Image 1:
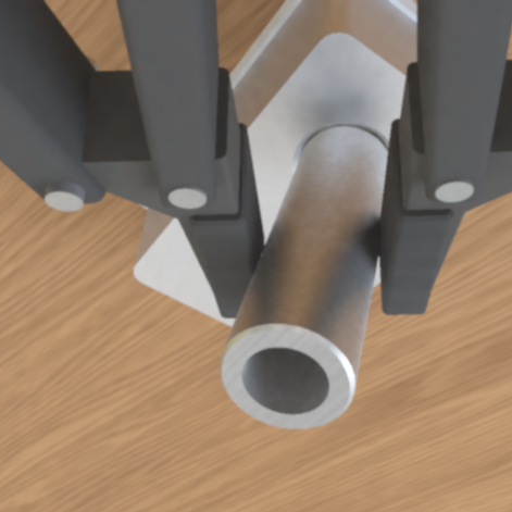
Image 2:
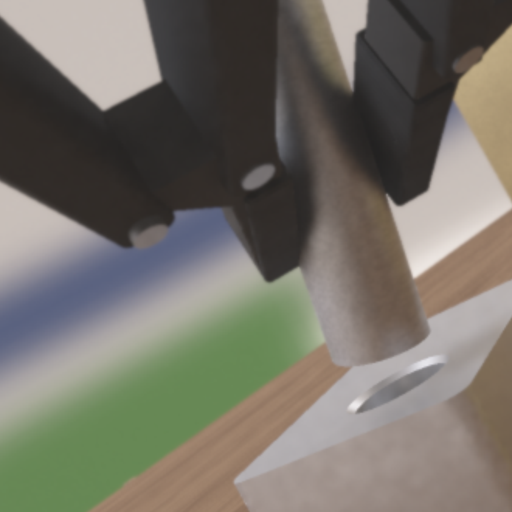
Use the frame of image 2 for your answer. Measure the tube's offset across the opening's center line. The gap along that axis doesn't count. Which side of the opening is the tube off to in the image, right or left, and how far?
Right, 0.9 mm
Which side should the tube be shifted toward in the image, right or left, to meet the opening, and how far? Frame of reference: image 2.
Left, 0.9 mm
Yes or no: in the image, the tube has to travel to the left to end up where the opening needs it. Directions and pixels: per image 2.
Yes
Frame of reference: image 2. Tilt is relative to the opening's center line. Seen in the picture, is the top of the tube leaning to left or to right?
right
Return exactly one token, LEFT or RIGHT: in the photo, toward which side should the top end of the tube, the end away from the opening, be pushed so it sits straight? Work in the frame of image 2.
LEFT
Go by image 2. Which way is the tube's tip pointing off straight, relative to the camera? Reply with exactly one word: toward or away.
away
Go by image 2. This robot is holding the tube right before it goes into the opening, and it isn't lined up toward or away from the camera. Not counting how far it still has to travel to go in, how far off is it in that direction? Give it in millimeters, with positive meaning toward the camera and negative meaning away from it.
+5.2 mm
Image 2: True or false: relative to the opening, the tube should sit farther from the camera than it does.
True
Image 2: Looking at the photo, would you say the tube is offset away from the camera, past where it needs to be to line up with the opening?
No
